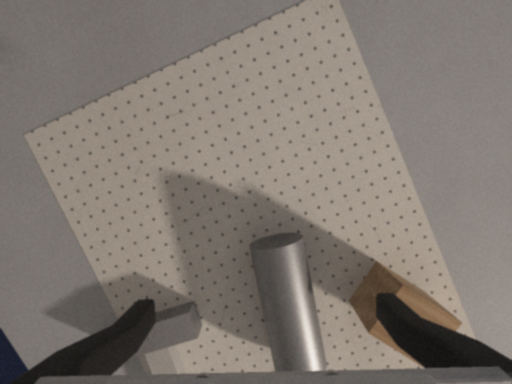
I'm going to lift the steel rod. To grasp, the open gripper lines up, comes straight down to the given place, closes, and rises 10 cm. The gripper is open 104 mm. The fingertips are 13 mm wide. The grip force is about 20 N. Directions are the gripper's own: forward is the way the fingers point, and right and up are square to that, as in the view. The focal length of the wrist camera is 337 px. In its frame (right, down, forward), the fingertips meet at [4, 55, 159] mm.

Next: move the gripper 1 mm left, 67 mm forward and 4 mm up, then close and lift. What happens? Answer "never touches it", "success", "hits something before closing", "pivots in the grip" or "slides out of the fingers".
never touches it

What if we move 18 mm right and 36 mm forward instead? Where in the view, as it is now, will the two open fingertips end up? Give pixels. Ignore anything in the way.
[205, 282] and [386, 277]

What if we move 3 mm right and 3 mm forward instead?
[163, 308] and [381, 303]
